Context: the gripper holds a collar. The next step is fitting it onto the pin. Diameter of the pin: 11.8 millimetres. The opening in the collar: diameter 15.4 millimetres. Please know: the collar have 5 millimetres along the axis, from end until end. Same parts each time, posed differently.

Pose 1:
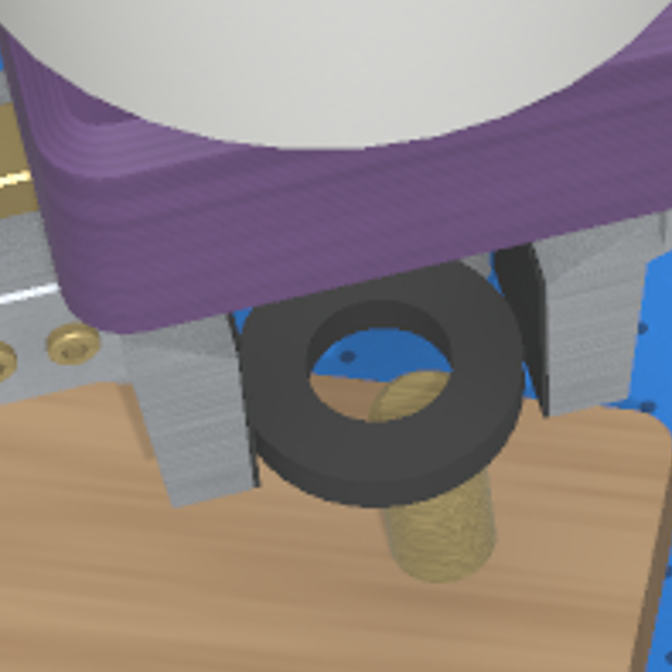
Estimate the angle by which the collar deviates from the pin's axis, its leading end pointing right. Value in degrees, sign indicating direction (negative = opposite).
-3
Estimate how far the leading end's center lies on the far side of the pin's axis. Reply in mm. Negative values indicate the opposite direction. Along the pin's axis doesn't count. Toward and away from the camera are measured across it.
1.8
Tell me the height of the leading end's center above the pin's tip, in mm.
1.9 mm

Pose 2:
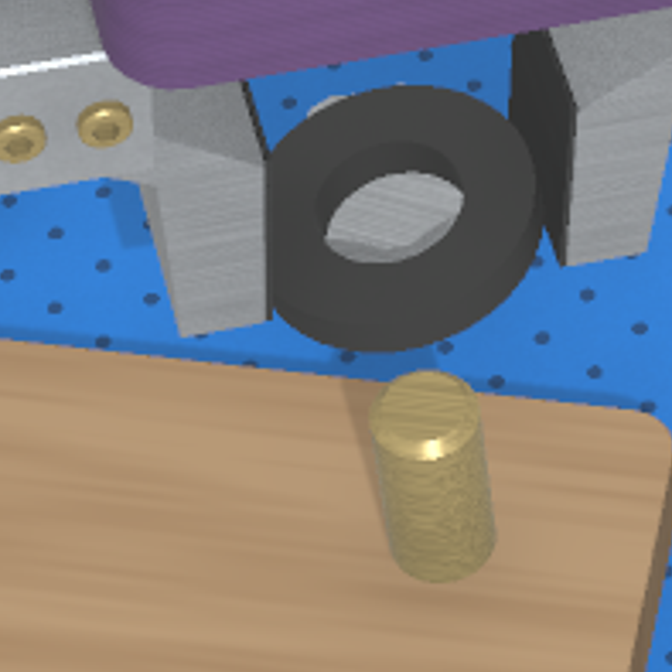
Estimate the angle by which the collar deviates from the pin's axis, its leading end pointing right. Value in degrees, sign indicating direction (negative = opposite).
7
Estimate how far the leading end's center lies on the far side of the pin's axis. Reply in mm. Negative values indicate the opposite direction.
4.8
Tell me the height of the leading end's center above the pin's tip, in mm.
23.5 mm

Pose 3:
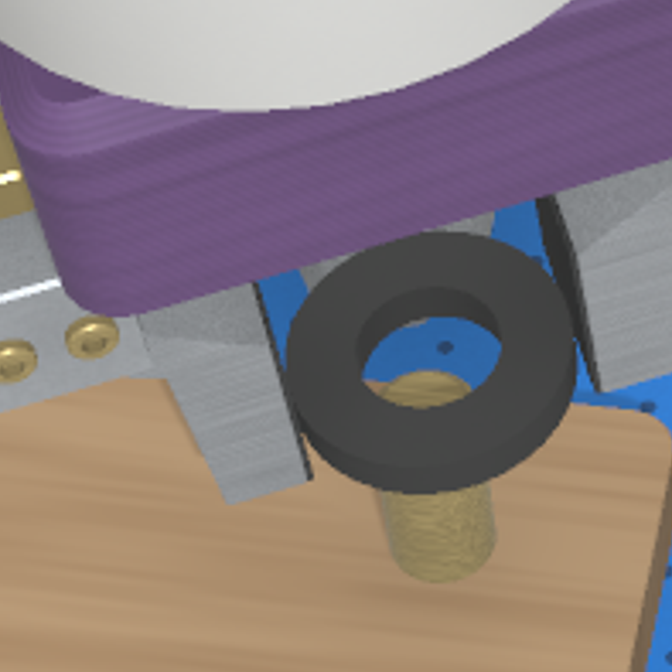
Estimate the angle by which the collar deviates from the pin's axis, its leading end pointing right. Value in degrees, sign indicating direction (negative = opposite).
3
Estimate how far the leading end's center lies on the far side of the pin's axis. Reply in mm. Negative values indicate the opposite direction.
0.4
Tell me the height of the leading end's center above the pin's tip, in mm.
4.5 mm

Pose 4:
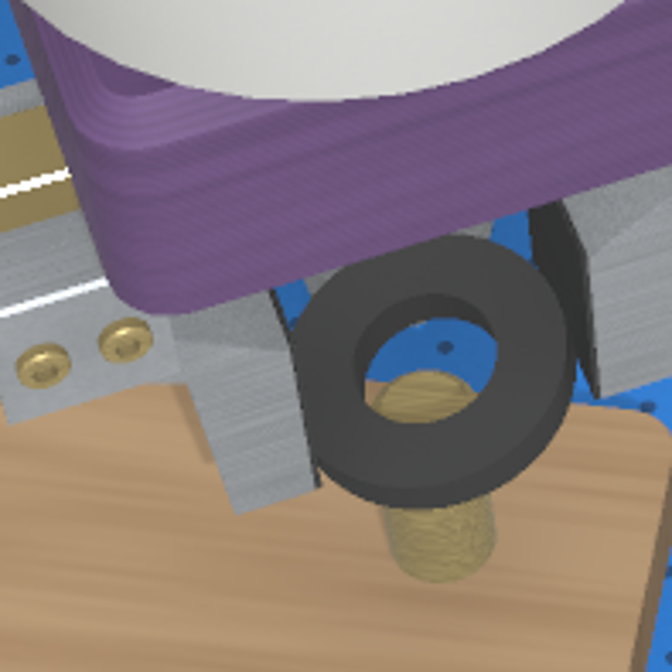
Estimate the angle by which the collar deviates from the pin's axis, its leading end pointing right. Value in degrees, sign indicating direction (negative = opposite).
9
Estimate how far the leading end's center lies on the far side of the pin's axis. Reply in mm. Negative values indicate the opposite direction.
0.2
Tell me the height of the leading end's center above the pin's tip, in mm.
3.6 mm

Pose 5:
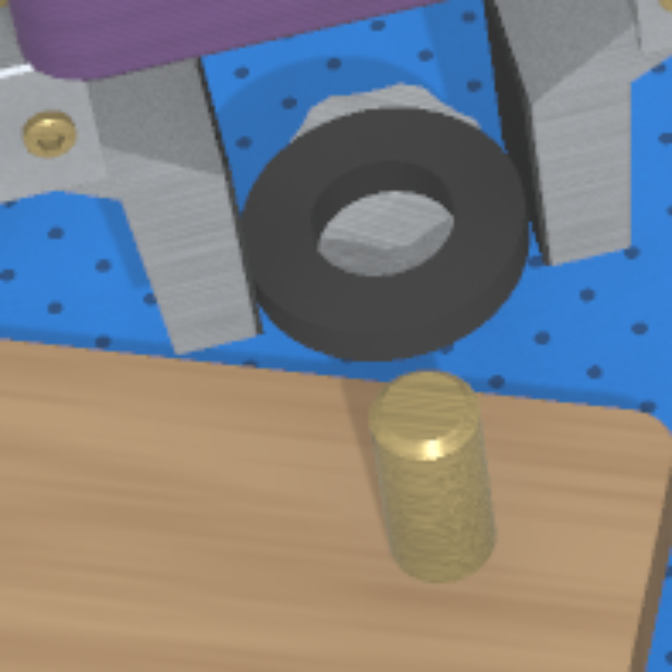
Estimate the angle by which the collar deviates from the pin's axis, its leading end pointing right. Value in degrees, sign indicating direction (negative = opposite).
2
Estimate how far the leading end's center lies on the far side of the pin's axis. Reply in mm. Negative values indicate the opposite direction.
14.9
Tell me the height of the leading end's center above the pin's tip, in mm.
8.7 mm

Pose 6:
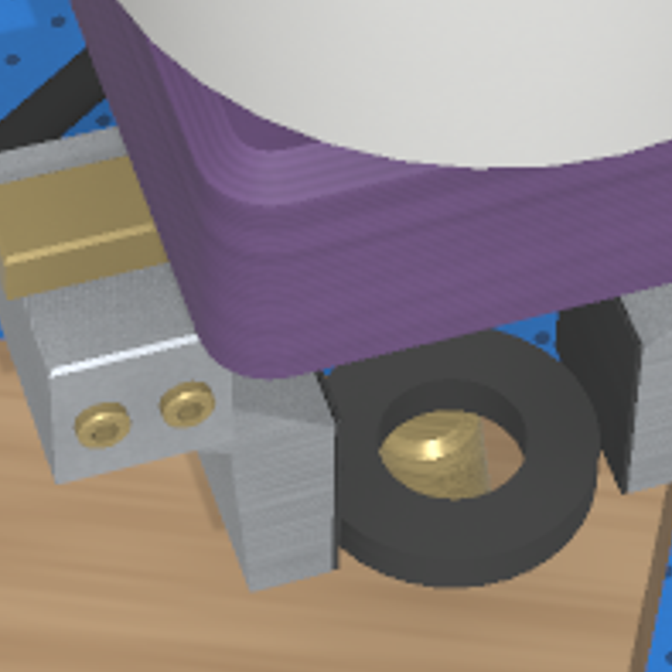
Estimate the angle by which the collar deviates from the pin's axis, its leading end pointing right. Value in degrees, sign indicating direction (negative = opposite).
-7
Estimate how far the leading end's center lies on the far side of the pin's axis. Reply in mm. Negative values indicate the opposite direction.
-11.8
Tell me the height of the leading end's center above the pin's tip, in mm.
4.4 mm

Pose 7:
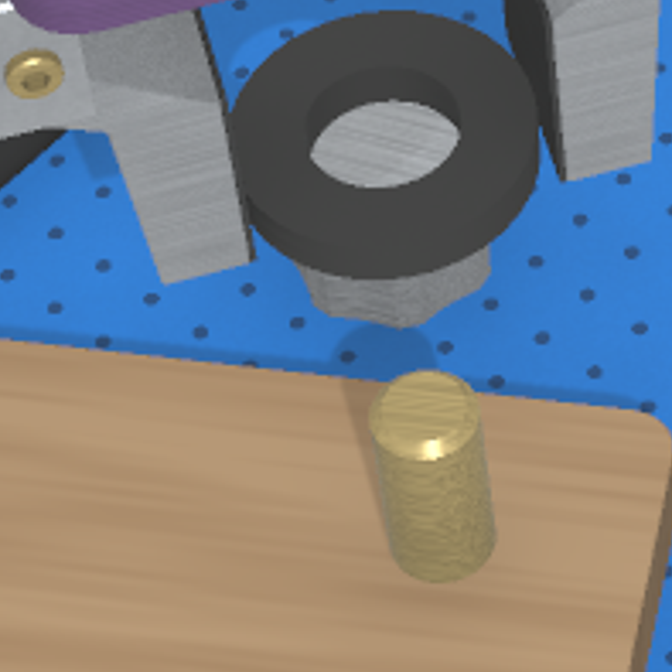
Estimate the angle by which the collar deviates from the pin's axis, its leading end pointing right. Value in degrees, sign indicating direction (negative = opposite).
0
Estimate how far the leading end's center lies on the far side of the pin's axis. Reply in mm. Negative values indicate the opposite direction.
0.0
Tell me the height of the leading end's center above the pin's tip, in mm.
40.7 mm

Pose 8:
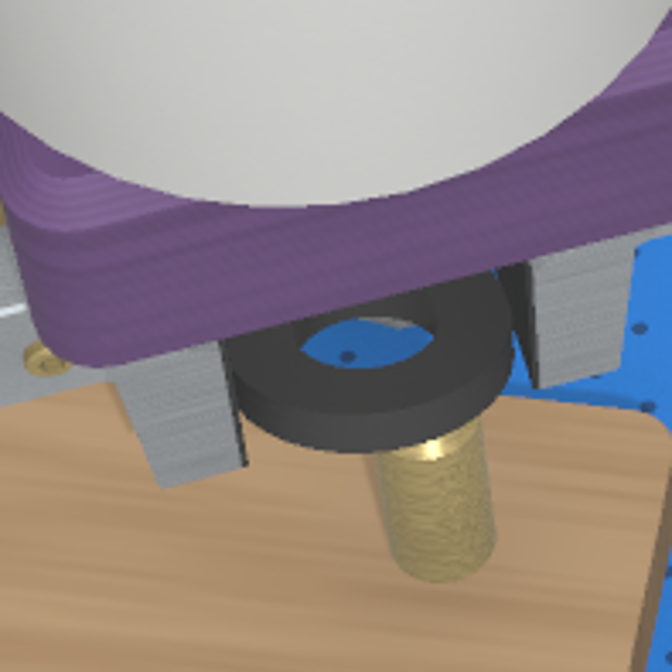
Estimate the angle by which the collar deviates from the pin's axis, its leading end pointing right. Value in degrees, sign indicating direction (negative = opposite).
-3
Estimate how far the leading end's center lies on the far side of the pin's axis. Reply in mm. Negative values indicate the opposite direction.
-0.2
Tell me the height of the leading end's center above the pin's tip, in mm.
9.4 mm
